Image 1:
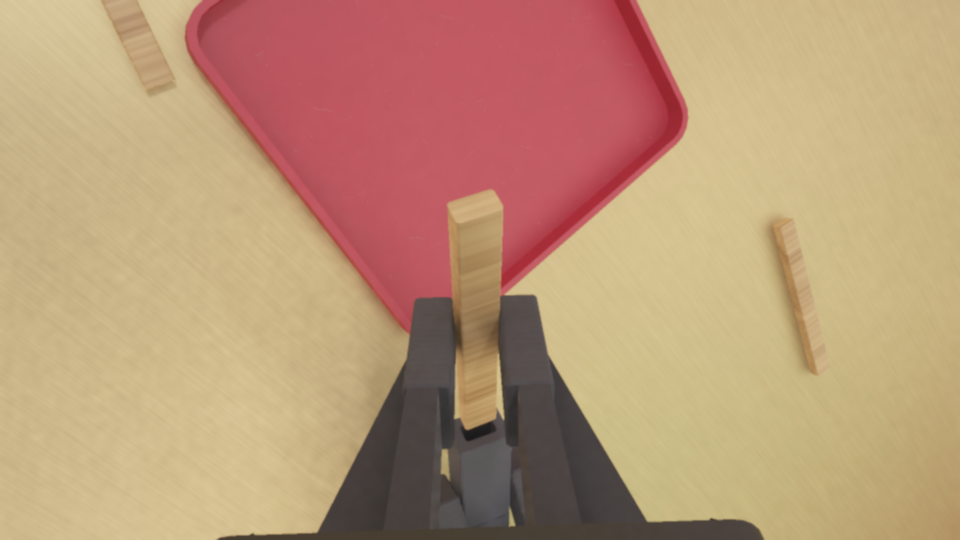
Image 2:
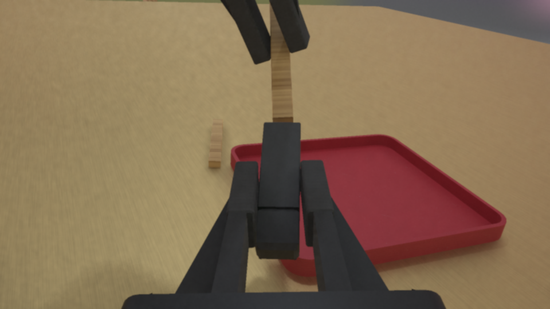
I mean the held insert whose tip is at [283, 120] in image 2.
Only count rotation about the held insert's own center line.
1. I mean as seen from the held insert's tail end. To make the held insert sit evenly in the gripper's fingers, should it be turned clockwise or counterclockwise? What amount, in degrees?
Clockwise, 21 degrees
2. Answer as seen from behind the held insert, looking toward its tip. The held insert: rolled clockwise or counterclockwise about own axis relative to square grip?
Counterclockwise
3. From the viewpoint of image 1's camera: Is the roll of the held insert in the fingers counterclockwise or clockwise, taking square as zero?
Counterclockwise
